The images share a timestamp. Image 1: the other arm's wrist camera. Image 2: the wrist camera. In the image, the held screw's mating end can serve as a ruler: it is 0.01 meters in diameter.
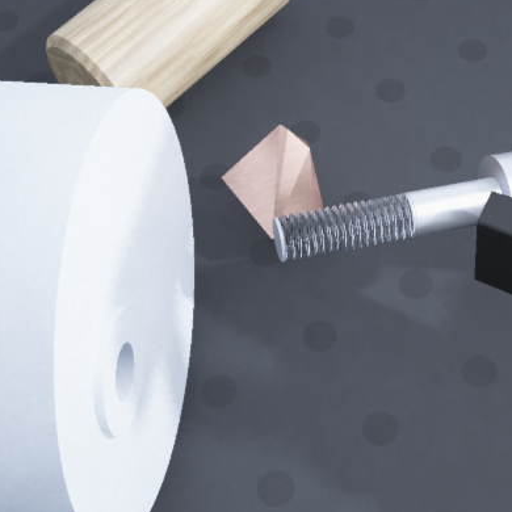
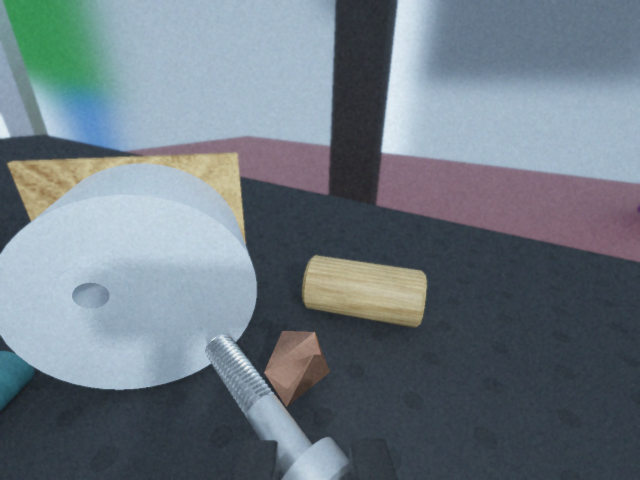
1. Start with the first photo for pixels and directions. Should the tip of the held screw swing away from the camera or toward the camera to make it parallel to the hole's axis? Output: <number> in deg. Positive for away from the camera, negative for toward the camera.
15.1

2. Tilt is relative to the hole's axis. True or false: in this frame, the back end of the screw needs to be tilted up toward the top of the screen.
False

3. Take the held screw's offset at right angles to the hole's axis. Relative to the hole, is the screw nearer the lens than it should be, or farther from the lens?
Farther

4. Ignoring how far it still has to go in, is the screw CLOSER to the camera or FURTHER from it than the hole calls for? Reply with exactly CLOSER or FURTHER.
FURTHER
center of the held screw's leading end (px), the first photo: (277, 239)
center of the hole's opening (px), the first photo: (125, 372)
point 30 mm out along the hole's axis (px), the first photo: (294, 385)
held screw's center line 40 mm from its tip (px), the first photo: (456, 206)
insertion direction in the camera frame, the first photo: [-1.00, -0.07, 0.06]
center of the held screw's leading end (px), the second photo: (218, 344)
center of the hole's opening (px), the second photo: (91, 295)
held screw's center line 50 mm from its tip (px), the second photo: (308, 473)
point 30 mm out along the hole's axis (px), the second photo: (59, 360)
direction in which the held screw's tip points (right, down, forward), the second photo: [-0.66, -0.43, 0.62]
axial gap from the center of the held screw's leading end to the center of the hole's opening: 21.0 mm
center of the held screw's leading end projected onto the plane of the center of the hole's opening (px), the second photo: (214, 308)
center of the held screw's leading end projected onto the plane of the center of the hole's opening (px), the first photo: (178, 233)

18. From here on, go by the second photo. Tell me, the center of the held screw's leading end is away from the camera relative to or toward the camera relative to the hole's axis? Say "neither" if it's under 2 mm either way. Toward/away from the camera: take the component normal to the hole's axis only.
away

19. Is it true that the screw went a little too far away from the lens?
Yes
